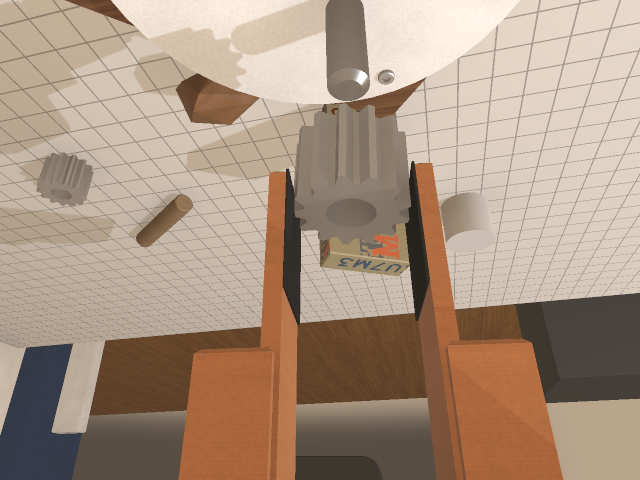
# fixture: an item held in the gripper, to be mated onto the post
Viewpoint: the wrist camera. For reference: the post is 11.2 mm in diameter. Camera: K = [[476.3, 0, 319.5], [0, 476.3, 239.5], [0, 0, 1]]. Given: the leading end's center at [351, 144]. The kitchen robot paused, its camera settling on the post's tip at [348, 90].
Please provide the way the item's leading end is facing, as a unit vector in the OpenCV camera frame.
[0.03, -0.85, 0.52]
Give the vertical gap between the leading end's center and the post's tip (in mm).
15.0 mm
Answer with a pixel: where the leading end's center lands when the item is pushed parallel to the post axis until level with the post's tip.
[348, 100]
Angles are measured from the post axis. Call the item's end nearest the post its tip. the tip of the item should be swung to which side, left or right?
left
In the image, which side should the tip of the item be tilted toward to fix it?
Left
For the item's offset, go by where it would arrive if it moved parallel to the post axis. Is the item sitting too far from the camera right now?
Yes
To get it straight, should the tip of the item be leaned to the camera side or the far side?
Lean it 2.9° to the camera side.
